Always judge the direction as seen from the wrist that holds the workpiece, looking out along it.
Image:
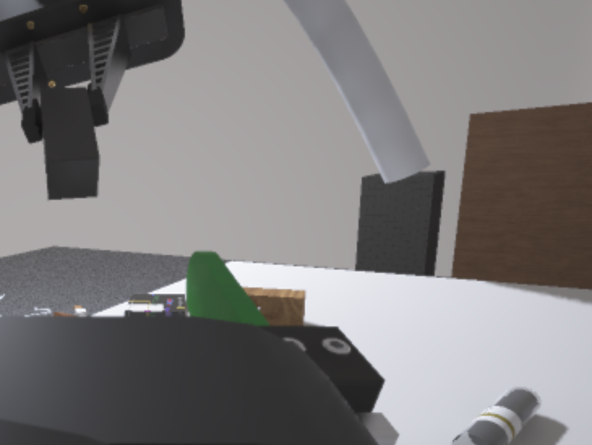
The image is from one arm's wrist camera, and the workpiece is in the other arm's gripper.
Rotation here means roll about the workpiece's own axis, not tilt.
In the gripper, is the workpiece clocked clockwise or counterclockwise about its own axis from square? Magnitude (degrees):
counterclockwise, 17°

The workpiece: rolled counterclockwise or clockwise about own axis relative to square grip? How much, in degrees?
counterclockwise, 17°
